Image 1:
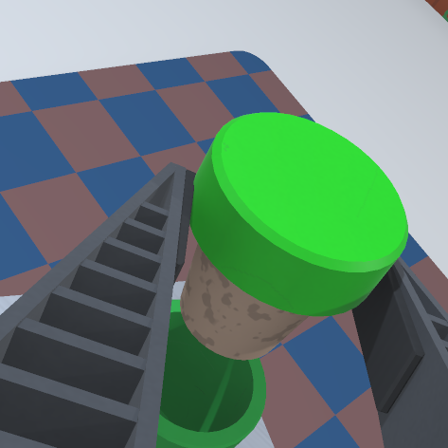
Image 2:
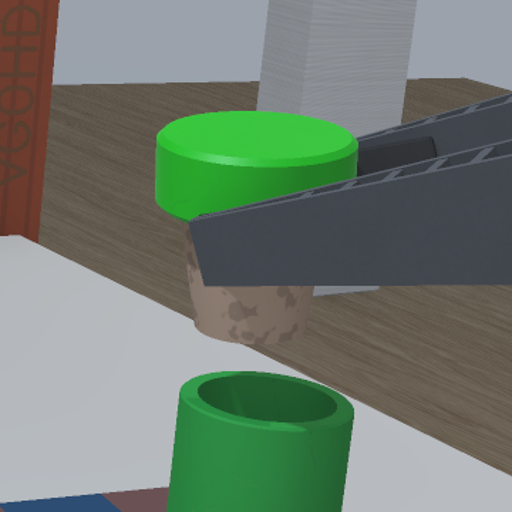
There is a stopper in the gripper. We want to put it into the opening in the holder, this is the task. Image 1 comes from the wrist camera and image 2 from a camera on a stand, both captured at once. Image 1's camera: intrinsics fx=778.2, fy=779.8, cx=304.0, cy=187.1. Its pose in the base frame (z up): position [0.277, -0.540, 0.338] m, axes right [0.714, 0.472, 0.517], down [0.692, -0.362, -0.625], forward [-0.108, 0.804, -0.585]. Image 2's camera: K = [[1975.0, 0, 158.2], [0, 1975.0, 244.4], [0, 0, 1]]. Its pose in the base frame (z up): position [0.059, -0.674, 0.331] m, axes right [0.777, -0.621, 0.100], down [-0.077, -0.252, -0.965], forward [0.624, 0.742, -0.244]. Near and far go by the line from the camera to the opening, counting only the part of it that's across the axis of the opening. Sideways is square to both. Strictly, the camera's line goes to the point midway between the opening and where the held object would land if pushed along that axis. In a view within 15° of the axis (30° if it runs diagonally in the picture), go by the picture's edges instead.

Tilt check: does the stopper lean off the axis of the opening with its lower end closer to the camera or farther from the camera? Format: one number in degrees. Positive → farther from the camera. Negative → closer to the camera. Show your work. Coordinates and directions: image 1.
Lower end at (231, 313)
30 mm back along its center line: (311, 190)
If it were straight, that would be at (326, 204)
The difference has a component of 0.8 px farther from the camera
At about 4.02 px/mm, that's 0.8 / 4.02 = 0.2 mm
Its rear end leans asin(0.2 / 30) = 0° that way
Answer: 0
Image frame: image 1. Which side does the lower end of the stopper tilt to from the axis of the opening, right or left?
right
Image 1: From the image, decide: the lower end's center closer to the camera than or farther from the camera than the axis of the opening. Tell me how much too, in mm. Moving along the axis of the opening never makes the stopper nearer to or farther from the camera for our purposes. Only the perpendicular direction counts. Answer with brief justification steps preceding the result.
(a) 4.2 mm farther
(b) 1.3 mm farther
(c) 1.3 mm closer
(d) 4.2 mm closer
Image 1: lower end at (231, 313), opening at (195, 369)
Image 2: lower end at (249, 324), opening at (267, 398)
Let g be the gap along the axis, d the offset away from image 1's camera, and s the offset to the right in image 1
s ≈ -1.6 mm
In image 1 it looks 10.5 mm out along the axis: 0.63 g + 0.78 d + 0.01 s = 10.5
In image 2 it looks 11.4 mm out along the axis: 0.95 g + 0.21 d + 0.23 s = 11.4
Solving: g = 11.5 mm, d = 4.2 mm
Answer: a
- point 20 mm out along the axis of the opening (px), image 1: (250, 306)
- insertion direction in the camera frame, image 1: [-0.52, 0.62, 0.59]
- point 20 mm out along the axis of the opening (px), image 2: (281, 280)
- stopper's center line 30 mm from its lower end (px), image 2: (257, 145)
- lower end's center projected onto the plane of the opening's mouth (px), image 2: (242, 392)
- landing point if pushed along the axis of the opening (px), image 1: (200, 348)
